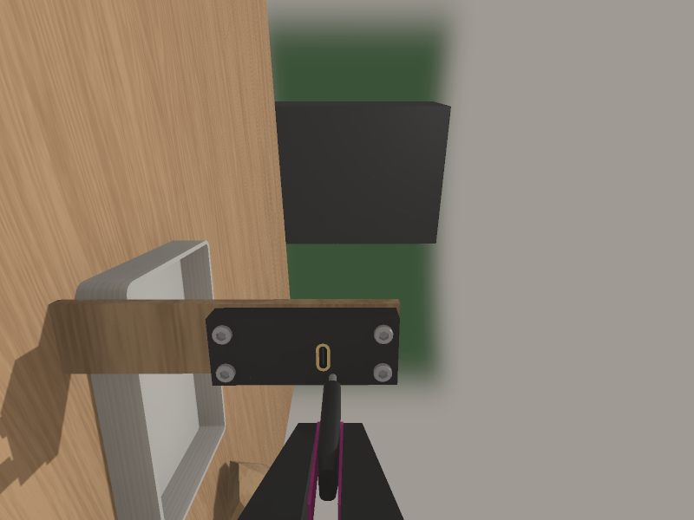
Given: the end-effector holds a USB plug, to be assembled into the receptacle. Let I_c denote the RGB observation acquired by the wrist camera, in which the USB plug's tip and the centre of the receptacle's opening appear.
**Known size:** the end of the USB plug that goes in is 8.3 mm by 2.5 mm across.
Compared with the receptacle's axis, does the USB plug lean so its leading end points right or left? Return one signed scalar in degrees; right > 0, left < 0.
0
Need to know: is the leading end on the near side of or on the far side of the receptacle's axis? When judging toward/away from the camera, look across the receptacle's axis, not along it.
Far side
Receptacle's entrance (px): (323, 357)
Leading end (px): (333, 384)
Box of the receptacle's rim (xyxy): [318, 346, 327, 368]
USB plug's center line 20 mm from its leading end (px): (330, 424)
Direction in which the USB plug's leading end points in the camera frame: [-0.01, -0.25, 0.97]
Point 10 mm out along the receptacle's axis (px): (321, 373)
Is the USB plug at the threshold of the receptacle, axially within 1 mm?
No
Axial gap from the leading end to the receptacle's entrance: 3.6 mm
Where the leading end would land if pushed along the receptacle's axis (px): (333, 378)
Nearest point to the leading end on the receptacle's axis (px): (322, 363)
